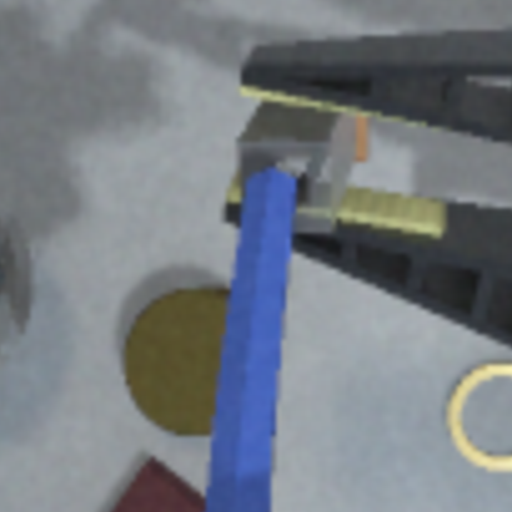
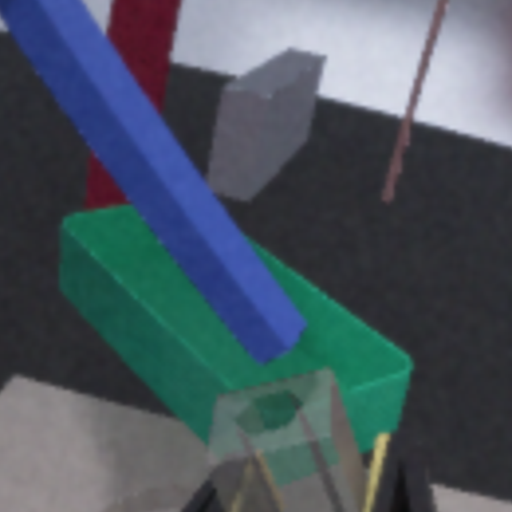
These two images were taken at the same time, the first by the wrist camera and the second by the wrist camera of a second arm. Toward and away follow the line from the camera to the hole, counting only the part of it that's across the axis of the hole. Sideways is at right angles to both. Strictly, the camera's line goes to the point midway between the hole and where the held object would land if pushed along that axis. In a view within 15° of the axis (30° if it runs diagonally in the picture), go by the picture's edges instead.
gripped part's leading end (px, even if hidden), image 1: [272, 187]
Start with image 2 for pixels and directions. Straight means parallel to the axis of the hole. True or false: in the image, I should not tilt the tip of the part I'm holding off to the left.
False
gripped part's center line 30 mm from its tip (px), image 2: [96, 92]
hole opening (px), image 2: [269, 412]
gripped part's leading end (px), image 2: [279, 341]
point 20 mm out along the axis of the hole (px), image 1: [254, 257]
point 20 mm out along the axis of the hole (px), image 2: [207, 236]
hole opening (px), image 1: [284, 189]
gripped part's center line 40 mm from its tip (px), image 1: [243, 444]
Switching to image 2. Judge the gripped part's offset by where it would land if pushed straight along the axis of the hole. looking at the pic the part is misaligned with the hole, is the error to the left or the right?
to the right
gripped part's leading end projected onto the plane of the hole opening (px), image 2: [301, 404]
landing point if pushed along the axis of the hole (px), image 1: [283, 164]
